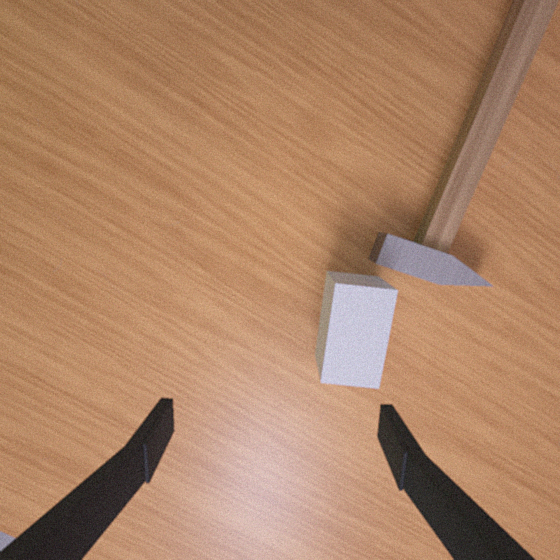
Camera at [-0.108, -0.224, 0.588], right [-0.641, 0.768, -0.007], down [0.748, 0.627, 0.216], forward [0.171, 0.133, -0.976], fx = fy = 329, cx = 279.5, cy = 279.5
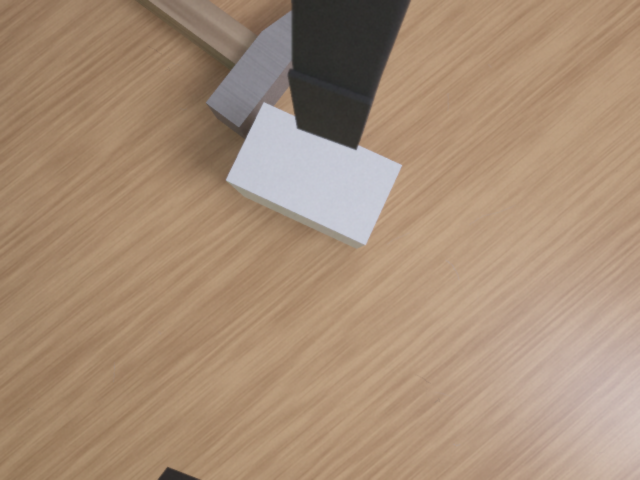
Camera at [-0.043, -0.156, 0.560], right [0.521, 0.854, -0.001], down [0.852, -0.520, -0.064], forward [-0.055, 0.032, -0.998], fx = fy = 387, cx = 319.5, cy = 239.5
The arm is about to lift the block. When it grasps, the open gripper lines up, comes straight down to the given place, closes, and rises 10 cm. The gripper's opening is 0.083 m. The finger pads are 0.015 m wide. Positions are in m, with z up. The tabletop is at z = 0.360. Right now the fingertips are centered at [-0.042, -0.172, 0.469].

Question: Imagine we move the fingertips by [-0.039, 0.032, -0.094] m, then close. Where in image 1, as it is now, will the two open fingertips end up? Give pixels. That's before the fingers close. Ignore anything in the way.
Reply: [289, 316] and [411, 320]

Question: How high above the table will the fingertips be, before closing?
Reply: 0.015 m

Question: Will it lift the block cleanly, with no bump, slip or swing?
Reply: Yes

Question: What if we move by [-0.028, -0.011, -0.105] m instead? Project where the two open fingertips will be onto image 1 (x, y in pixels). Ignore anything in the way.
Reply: [232, 286] and [351, 289]

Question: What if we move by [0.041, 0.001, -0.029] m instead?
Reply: [147, 435] and [309, 440]
